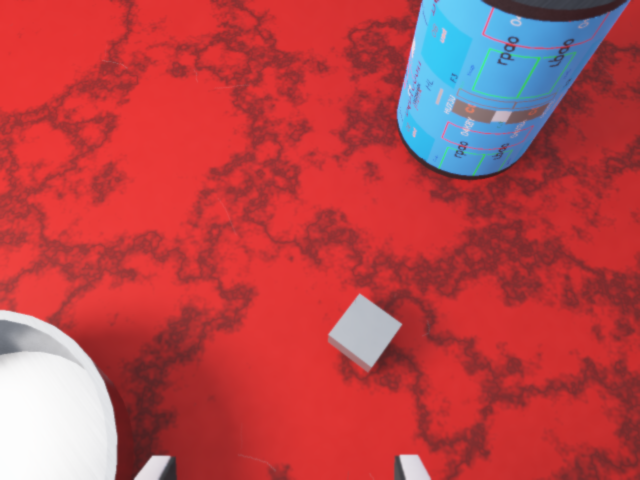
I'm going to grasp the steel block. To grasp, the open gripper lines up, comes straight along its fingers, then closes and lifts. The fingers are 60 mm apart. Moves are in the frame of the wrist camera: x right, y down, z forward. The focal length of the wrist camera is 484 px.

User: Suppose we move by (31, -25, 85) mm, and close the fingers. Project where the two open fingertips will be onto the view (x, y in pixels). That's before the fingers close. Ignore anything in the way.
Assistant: (300, 329) and (432, 328)

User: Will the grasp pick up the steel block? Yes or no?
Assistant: Yes

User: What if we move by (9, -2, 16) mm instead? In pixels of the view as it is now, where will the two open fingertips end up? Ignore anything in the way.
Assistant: (220, 445) and (414, 444)

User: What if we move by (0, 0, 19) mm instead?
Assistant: (195, 447) and (384, 446)

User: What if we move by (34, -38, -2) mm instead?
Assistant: (300, 341) and (519, 340)
